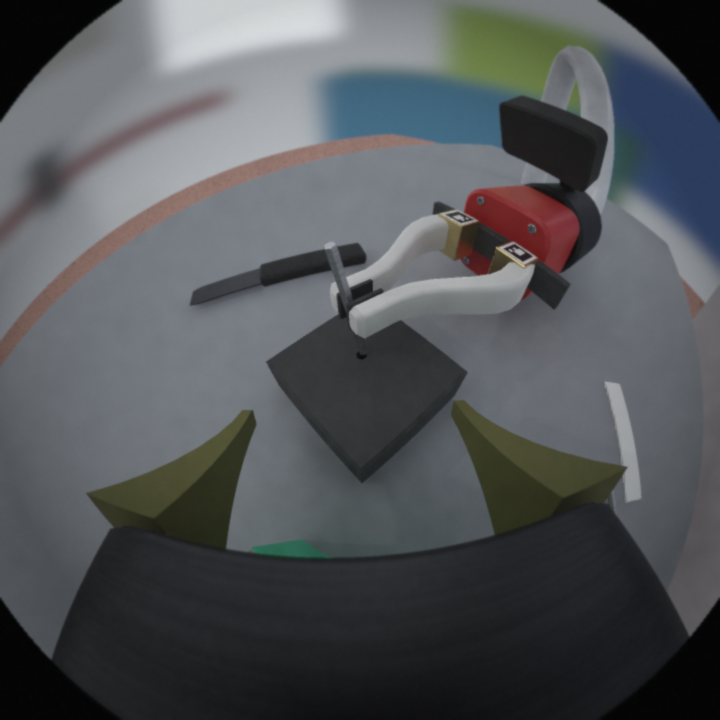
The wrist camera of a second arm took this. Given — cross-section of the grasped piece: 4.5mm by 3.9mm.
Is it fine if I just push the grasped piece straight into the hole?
No. Tilt the grasped piece's upper end 10.0 degrees right and 2.4 degrees closer to the camera, pivoting on its leading end. Roll it 3.1 degrees clockwise, as seen from its upper end. Move the grasped piece 1.0 mm left and 0.8 mm closer to the camera. Then guide it straight in.
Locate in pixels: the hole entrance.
(361, 355)
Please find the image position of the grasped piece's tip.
(363, 351)
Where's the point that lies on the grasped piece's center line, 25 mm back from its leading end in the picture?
(351, 311)
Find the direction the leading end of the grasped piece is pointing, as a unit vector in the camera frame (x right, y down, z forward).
[0.20, 0.59, 0.78]
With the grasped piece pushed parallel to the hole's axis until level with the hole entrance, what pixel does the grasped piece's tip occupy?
(363, 353)
